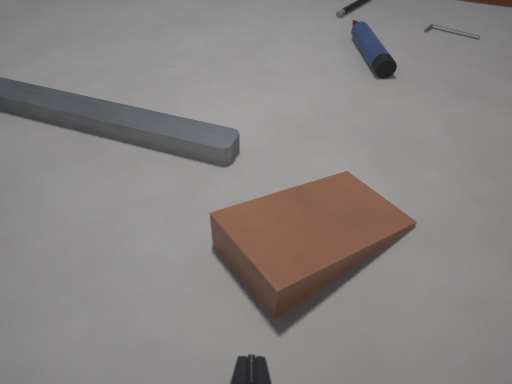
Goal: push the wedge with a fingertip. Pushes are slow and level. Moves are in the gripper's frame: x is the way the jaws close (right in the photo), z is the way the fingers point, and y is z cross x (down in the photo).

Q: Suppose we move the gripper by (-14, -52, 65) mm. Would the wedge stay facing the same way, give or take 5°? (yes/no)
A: no
